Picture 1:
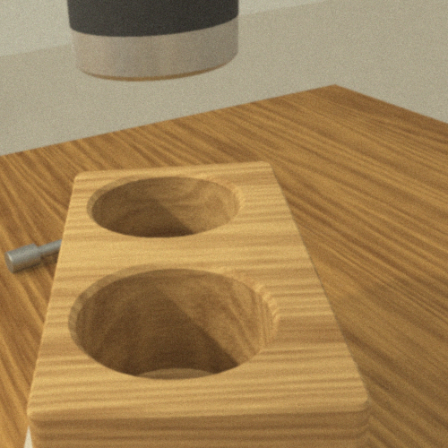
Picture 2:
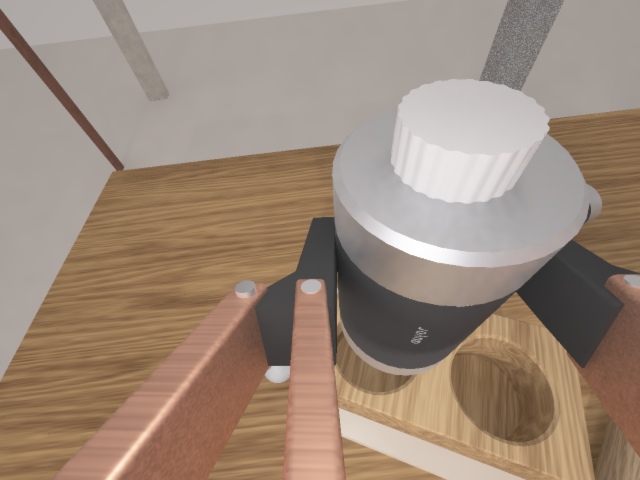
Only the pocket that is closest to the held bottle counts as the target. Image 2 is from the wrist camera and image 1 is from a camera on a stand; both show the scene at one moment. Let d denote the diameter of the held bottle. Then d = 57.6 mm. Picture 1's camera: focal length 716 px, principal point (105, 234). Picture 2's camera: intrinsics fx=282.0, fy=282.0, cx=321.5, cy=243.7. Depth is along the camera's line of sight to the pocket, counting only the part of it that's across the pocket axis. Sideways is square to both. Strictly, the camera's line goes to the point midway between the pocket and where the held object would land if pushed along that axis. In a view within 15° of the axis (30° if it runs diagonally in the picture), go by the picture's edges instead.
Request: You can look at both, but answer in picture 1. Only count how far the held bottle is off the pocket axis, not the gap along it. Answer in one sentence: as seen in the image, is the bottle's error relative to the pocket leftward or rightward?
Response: Its error is leftward.
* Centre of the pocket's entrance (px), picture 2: (375, 344)
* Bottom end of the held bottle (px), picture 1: (155, 60)
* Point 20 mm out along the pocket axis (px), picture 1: (162, 153)
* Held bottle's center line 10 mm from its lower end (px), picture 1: (153, 31)
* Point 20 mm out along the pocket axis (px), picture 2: (377, 334)
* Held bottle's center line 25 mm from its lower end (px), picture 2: (403, 294)
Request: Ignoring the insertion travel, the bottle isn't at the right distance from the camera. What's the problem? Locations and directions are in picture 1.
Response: It's too close to the camera.
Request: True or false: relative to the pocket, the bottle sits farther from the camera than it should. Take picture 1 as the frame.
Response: False
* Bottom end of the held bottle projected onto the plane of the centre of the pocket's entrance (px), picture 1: (162, 207)
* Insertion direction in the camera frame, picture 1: [0.08, 0.89, 0.46]
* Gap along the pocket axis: 58 mm
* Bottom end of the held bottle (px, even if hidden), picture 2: (395, 316)
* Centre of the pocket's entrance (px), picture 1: (164, 201)
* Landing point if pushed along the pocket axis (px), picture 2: (383, 348)
